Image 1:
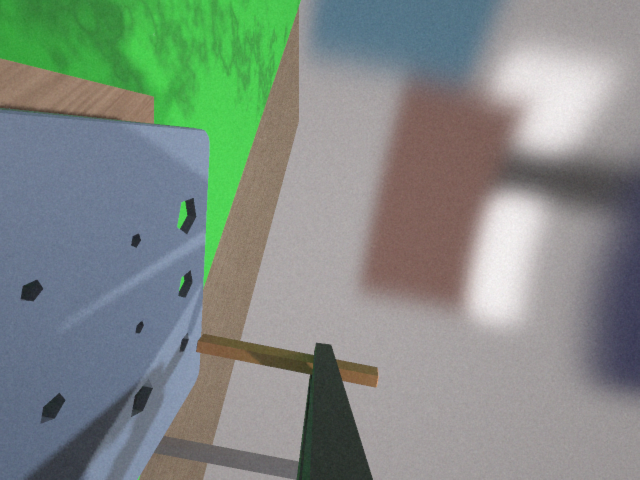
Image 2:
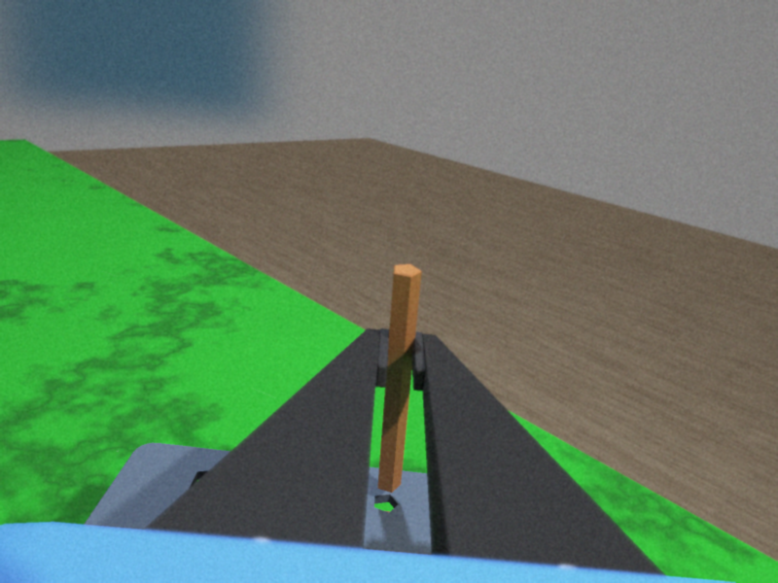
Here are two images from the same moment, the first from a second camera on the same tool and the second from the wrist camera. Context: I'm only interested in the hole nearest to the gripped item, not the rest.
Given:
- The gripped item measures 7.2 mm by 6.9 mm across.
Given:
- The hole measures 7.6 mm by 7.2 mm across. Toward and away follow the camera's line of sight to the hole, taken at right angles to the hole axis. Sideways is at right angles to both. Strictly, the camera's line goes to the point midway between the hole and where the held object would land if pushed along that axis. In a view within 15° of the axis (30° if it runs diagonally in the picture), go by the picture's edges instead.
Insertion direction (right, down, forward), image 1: [-0.98, -0.18, 0.00]
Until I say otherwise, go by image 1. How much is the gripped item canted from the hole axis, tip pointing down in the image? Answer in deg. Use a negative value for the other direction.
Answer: 0
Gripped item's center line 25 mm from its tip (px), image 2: (393, 417)
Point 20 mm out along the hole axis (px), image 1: (234, 352)
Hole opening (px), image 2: (385, 502)
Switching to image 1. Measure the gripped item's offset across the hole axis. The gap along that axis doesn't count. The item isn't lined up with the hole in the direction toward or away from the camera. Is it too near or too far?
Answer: Too far
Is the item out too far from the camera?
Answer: Yes
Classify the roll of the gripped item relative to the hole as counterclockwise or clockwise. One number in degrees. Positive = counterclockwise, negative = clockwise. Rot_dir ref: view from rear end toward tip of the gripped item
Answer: 1
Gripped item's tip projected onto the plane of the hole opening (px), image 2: (386, 498)
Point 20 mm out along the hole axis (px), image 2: (393, 448)
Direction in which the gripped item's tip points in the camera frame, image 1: [-0.98, -0.16, 0.07]
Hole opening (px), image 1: (184, 343)
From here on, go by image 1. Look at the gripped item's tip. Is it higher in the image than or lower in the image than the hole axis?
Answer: Higher
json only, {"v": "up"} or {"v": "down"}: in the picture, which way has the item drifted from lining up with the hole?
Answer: {"v": "up"}
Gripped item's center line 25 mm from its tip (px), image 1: (260, 355)
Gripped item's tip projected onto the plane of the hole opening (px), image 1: (186, 340)
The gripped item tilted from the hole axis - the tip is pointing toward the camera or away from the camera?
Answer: Away
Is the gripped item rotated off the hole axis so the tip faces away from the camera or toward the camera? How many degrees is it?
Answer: 4° away
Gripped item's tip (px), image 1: (200, 343)
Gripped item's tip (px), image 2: (388, 484)
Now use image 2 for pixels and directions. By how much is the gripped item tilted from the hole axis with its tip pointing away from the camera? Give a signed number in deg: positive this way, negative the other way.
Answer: 4
